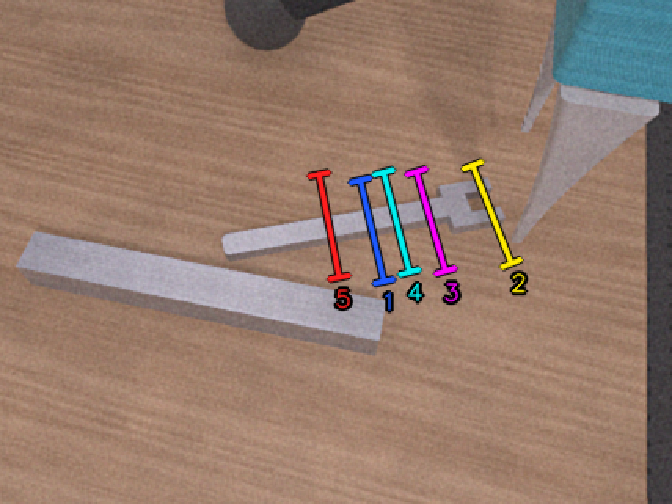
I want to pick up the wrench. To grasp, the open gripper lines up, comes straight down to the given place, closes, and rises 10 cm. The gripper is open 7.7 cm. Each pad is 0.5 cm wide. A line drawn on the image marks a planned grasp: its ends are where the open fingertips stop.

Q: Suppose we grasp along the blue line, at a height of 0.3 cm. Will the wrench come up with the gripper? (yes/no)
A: yes
